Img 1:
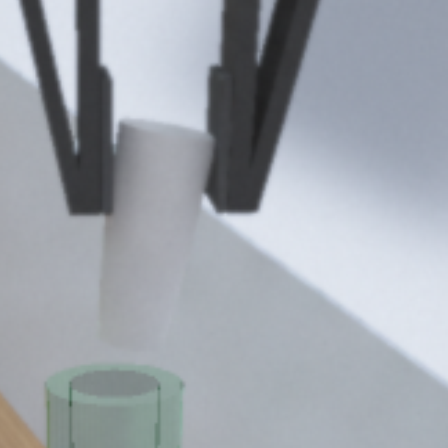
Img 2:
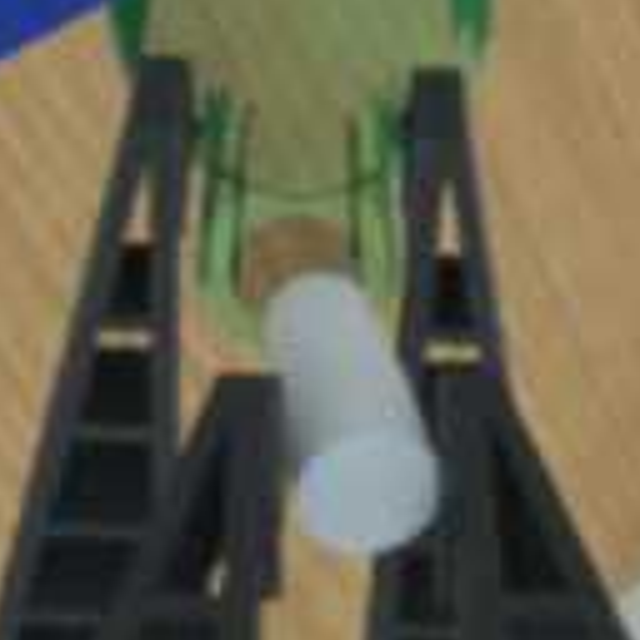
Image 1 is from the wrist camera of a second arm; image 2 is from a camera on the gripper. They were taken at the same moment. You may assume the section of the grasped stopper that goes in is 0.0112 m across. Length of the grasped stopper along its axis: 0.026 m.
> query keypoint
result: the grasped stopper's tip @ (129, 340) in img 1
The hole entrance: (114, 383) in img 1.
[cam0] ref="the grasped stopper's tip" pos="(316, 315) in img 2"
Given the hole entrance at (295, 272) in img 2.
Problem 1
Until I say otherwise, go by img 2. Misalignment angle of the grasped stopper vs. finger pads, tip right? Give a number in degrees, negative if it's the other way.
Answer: -10
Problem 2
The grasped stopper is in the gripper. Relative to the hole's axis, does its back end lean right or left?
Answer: Right
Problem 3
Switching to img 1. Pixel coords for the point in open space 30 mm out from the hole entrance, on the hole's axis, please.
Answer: (115, 141)
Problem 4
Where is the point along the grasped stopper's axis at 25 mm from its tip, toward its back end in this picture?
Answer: (166, 137)
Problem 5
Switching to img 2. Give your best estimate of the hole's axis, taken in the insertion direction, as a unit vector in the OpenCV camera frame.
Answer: [0.01, -0.59, 0.81]
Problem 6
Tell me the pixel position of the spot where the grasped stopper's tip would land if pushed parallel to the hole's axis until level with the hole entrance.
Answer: (316, 280)
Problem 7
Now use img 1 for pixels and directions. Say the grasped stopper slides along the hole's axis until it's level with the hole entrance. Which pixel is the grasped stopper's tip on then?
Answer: (129, 384)
